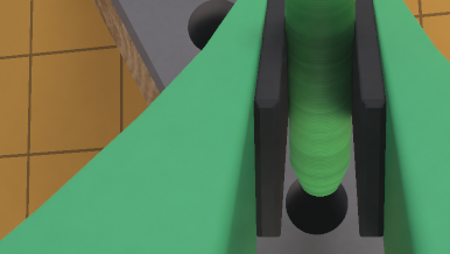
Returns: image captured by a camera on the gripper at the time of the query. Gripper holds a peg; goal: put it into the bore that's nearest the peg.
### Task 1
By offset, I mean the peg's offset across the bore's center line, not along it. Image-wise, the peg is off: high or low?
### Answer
High

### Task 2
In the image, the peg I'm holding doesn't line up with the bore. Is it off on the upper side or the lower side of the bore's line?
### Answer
upper

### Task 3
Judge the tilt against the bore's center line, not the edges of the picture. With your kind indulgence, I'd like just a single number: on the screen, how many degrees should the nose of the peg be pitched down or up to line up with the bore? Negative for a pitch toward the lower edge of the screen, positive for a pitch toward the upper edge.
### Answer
+25°

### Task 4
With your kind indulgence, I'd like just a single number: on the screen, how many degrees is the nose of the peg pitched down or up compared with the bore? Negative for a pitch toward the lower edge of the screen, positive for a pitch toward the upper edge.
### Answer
-25°
